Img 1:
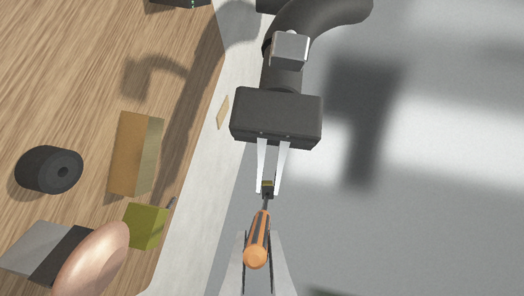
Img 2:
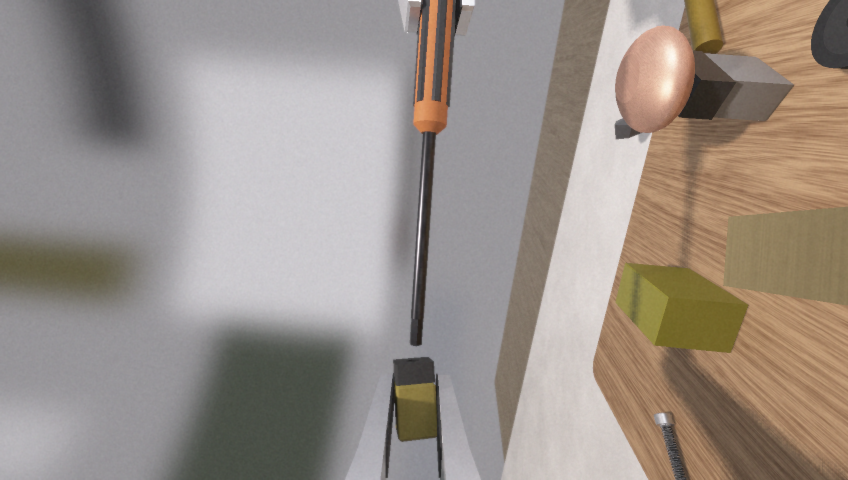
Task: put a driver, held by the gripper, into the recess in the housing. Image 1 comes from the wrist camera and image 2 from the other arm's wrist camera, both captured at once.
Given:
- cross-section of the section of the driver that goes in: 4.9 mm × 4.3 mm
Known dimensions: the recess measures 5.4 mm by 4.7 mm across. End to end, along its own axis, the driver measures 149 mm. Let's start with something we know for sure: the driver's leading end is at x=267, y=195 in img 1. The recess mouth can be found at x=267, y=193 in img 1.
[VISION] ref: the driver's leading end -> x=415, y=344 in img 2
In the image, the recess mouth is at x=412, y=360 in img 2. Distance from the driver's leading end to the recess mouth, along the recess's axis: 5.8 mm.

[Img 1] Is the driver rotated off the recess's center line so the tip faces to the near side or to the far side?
Far side
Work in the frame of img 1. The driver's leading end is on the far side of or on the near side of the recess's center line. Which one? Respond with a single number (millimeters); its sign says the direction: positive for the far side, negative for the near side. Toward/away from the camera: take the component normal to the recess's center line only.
-1
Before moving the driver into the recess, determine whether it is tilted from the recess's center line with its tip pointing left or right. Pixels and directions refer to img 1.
Right
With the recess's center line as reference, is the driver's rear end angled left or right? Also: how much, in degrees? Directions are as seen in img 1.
4 deg left
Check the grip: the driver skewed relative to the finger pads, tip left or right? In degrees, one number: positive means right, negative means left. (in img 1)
5
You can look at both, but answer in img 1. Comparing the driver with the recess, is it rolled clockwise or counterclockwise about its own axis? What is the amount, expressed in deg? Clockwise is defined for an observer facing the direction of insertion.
Can't tell exactly from this view: probably between 52 deg clockwise and 8 deg counterclockwise. A closer look or another angle would help.
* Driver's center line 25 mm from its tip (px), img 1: x=266, y=200
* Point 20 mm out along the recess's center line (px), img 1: x=268, y=201
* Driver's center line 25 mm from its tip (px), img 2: x=419, y=277
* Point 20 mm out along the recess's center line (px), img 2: x=410, y=305
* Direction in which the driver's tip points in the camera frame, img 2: [-0.07, 1.00, 0.02]
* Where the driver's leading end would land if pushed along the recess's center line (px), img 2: x=416, y=360
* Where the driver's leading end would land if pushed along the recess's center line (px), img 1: x=266, y=193
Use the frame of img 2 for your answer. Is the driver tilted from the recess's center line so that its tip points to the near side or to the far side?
Far side
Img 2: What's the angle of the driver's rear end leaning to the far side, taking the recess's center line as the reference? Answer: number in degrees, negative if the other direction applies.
-13
